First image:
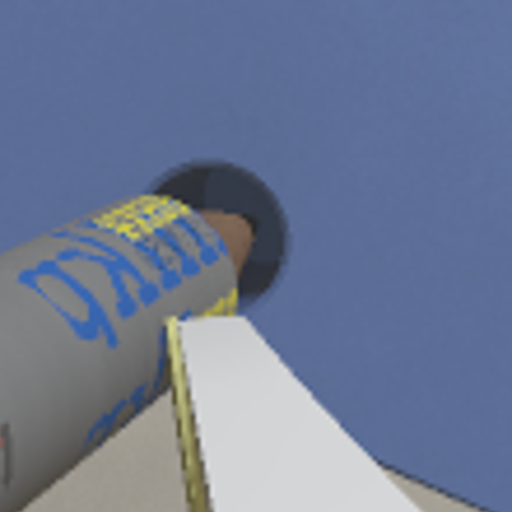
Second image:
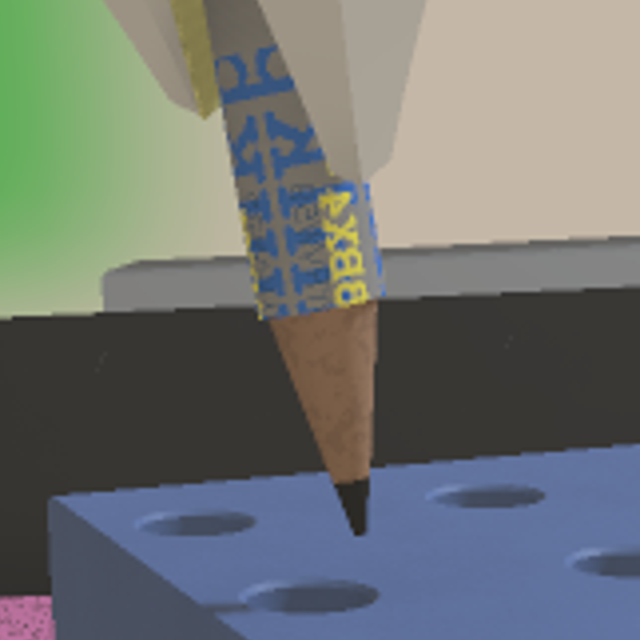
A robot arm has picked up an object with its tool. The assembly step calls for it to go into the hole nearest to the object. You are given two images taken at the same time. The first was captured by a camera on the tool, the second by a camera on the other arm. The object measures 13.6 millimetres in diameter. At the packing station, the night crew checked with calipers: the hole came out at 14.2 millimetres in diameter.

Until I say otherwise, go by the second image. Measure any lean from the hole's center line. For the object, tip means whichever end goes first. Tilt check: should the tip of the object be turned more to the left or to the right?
left
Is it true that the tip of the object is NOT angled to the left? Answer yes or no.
yes
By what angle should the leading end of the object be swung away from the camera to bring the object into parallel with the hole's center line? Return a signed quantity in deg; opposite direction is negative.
+4
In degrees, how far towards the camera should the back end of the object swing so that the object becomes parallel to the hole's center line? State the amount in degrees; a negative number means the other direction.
+4
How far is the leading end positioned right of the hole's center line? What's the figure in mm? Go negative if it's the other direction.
+6
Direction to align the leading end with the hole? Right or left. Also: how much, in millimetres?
left, 6 mm
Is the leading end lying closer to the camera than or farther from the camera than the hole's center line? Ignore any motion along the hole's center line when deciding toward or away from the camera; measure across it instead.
closer
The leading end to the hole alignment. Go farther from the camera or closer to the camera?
farther
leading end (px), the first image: (252,223)
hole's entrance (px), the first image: (208,242)
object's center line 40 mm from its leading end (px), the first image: (59,343)
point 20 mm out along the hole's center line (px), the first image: (164,275)
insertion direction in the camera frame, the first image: [0.14, 0.04, 0.99]
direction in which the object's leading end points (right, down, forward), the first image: [0.30, -0.04, 0.95]
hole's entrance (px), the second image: (308,595)
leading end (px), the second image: (360,534)
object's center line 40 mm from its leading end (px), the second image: (295,148)
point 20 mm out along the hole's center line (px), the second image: (308,411)
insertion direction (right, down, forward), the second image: [0.02, 0.93, 0.37]
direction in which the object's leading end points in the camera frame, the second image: [0.19, 0.94, 0.29]
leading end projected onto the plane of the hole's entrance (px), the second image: (360,599)
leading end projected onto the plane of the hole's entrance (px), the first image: (263,214)
